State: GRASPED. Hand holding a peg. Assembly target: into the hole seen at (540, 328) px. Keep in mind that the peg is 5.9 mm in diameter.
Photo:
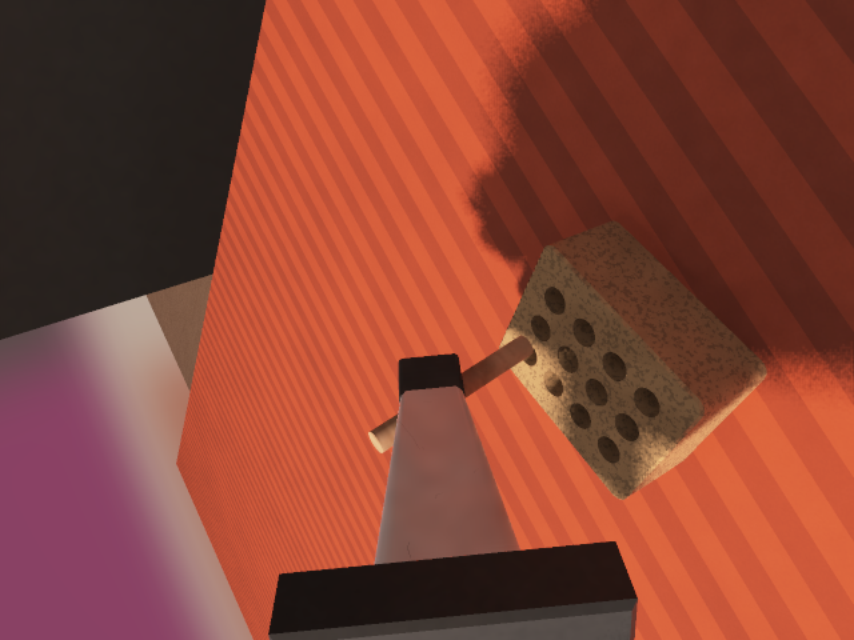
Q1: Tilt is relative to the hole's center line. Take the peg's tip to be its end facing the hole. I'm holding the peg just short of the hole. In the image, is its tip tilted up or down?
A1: Up
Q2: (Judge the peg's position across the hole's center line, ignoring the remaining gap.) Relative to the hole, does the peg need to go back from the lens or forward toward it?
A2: Back from the lens, 3.5 mm.
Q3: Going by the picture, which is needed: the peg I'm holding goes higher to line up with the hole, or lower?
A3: higher
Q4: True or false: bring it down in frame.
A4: False
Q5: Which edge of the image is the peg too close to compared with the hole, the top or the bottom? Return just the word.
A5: bottom
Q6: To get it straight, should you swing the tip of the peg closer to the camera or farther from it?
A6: farther
